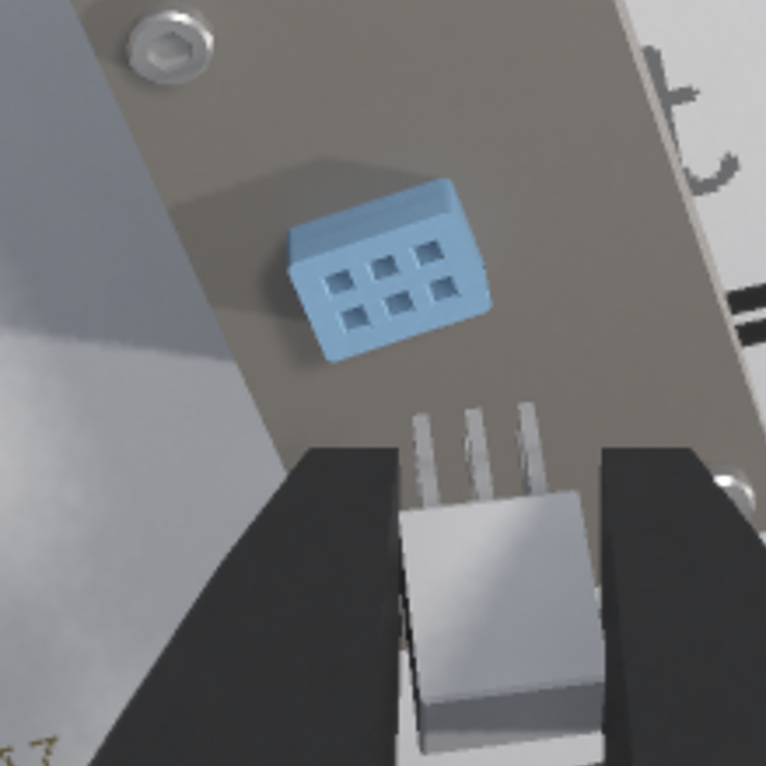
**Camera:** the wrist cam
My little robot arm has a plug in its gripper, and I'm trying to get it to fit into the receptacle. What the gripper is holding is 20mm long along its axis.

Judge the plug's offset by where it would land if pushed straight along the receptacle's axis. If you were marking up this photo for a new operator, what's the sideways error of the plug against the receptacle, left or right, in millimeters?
Right, 4.4 mm

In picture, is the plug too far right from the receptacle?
Yes

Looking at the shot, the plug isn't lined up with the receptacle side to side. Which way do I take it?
Left

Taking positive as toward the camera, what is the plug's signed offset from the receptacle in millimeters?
+3.6 mm

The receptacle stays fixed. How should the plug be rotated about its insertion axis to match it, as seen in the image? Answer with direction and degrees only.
counterclockwise 16 degrees

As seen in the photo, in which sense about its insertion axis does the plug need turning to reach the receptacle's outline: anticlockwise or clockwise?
anticlockwise

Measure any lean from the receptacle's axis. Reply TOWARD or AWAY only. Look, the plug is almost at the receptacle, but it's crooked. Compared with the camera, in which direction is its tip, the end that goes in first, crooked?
TOWARD

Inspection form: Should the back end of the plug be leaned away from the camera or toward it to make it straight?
The back end should be leaned 22° toward the camera.

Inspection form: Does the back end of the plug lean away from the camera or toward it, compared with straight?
The back end leans 22° away from the camera.
